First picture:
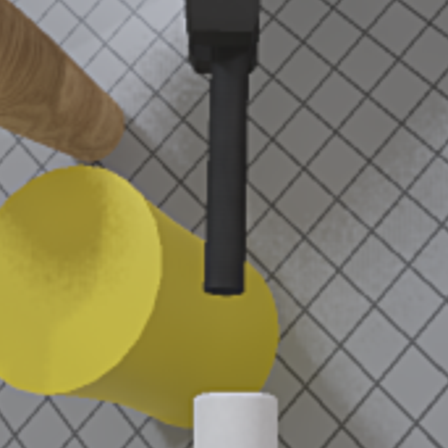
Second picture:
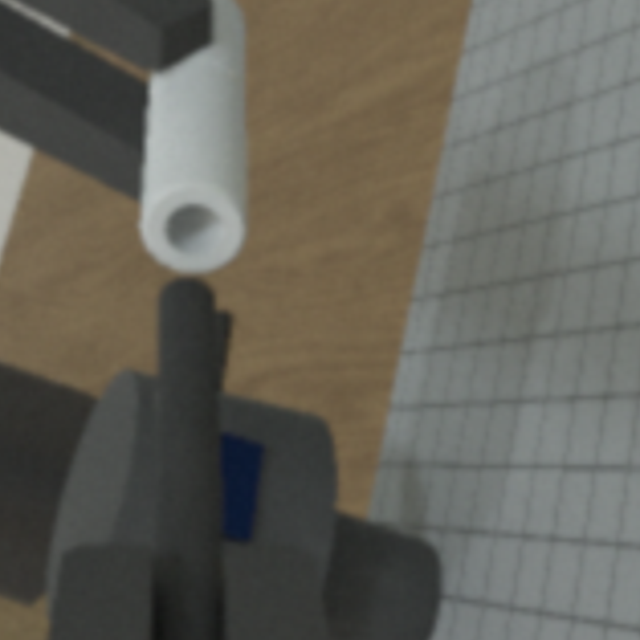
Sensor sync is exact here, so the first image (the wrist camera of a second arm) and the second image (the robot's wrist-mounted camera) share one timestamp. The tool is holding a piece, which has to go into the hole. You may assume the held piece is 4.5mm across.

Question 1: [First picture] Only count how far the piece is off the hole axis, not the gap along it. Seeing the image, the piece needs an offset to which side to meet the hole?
The right

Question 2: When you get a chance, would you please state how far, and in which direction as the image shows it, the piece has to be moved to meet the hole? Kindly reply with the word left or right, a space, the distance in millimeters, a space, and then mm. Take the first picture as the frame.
right 1.2 mm

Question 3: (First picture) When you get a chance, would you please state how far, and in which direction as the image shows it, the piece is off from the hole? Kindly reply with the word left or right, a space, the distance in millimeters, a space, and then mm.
left 1.2 mm
